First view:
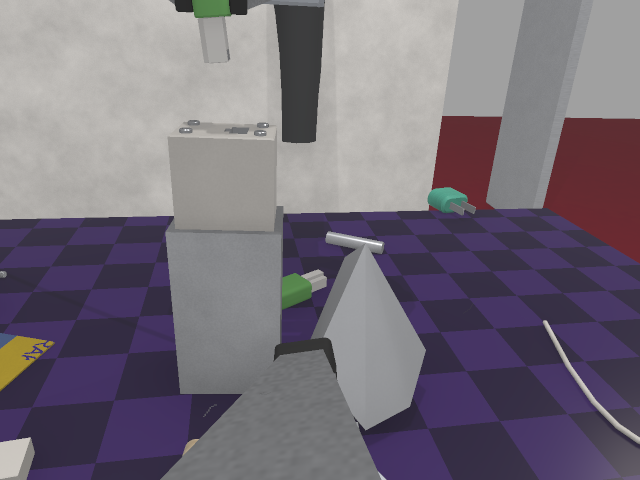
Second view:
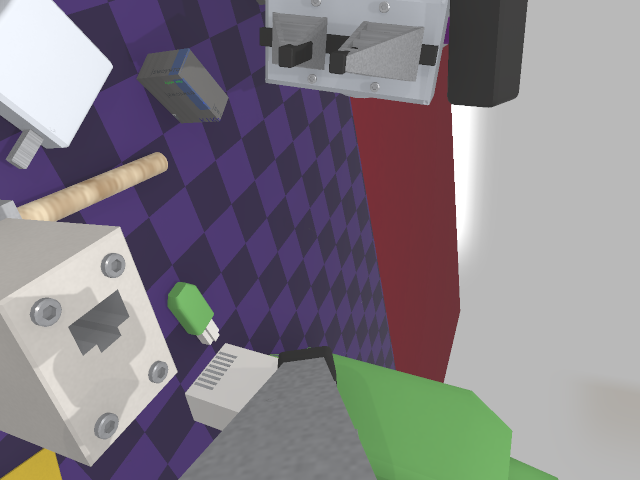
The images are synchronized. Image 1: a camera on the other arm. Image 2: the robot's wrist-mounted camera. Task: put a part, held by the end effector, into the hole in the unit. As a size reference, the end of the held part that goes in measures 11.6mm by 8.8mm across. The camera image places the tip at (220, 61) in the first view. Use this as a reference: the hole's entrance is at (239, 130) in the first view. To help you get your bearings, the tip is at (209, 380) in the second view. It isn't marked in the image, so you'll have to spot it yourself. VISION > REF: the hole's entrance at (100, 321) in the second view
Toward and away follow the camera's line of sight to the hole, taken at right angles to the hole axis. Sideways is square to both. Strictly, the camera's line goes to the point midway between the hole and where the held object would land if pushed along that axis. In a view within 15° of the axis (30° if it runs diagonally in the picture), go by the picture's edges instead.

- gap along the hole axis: 25 mm
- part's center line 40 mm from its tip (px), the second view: (447, 457)
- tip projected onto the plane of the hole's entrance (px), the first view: (222, 128)
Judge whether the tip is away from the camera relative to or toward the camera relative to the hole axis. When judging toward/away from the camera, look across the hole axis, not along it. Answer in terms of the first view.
away
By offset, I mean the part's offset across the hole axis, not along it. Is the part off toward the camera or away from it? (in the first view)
away
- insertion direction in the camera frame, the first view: [-0.05, 0.91, 0.40]
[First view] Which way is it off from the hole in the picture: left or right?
Left
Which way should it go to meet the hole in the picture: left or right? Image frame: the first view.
Right
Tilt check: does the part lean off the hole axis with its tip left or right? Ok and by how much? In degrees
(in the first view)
right, 6 deg
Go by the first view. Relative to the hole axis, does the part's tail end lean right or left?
left
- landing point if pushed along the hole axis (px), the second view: (106, 354)
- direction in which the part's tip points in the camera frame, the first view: [0.06, 0.91, 0.41]
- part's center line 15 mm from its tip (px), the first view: (214, 17)
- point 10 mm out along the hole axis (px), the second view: (139, 329)
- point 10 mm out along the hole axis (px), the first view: (238, 104)
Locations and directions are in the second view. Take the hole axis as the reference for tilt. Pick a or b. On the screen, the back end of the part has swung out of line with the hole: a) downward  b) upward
a
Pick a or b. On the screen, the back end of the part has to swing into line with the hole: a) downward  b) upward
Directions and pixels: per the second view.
b
